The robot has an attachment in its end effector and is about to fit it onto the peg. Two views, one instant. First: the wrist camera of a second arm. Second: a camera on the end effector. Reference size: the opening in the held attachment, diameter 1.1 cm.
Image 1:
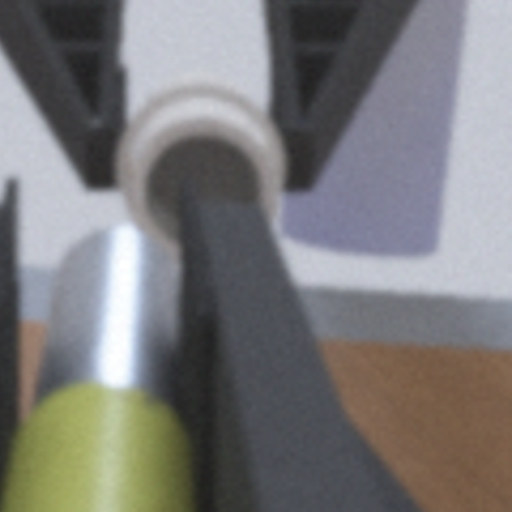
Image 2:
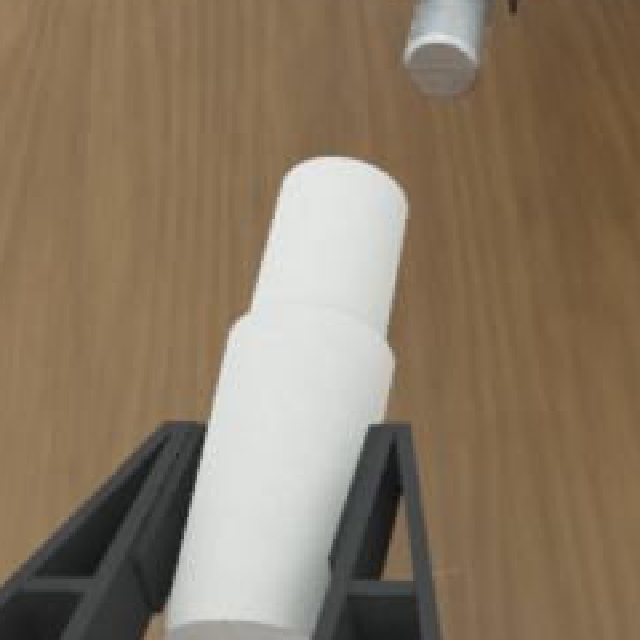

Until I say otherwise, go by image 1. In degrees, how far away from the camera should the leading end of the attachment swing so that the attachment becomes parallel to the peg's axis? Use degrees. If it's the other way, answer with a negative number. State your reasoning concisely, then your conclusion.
Leading end at [203, 192]
50 mm back along its center line: [197, 141]
If it were straight, that would be at [197, 90]
The difference has a component of 50.4 px away from the camera
At about 8.61 px/mm, that's 50.4 / 8.61 = 5.9 mm
Its rear end leans asin(5.9 / 50) = 7° that way, so its leading end points towards the camera
So: 7

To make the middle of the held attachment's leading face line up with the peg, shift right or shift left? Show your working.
Leading end at [203, 192], peg at [116, 286]
Gap along the axis ≈ 27.8 mm
Pushed straight on, it lands at [207, 271]
Its miss has a component of 90.8 px right
Scale that way ≈ 12.28 px/mm
Offset = 90.8 / 12.28 = 7.4 mm
So: left

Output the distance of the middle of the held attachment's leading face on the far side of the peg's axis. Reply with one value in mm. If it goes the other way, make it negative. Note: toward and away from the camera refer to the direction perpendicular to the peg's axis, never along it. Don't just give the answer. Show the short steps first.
Image 1: leading end at [203, 192], peg at [116, 286]
Image 2: leading end at [345, 199], peg at [441, 70]
Let g be the gap along the axis, d the offset away from image 1's camera, and s the offset to the right in image 1
s ≈ 7.4 mm
In image 1 it looks 9.3 mm out along the axis: 0.27 g - 0.96 d + 0.07 s = 9.3
In image 2 it looks 17.1 mm out along the axis: 0.59 g + 0.77 d + 0.24 s = 17.1
Solving: g = 27.7 mm, d = -1.3 mm
So: -1.3
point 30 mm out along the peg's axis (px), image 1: [123, 199]
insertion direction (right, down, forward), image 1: [-0.02, 0.21, -0.98]
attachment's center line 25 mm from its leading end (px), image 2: [307, 375]
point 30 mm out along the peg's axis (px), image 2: [408, 221]
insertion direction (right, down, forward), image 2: [0.01, -0.73, 0.69]
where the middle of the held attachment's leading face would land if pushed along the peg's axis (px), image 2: [383, 61]
